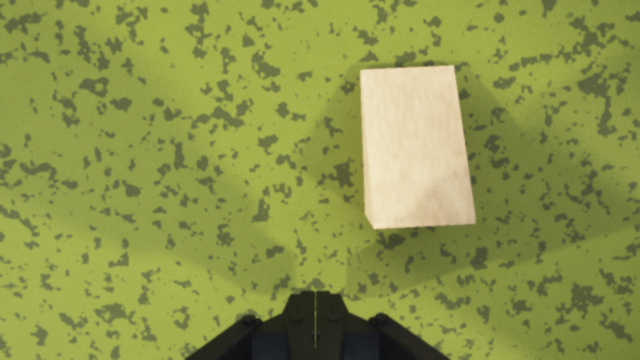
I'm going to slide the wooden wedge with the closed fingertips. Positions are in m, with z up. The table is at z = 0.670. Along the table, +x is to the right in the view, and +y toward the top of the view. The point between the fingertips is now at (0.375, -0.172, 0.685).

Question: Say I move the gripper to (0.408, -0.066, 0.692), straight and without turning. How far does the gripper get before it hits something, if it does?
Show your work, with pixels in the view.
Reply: Path of the gripper's tip: (315, 314) to (412, 19)
Height above the table: 0.015 m to 0.022 m
After 0.028 m, a finger hits the wooden wedge at (374, 227).
Answer: About 0.028 m
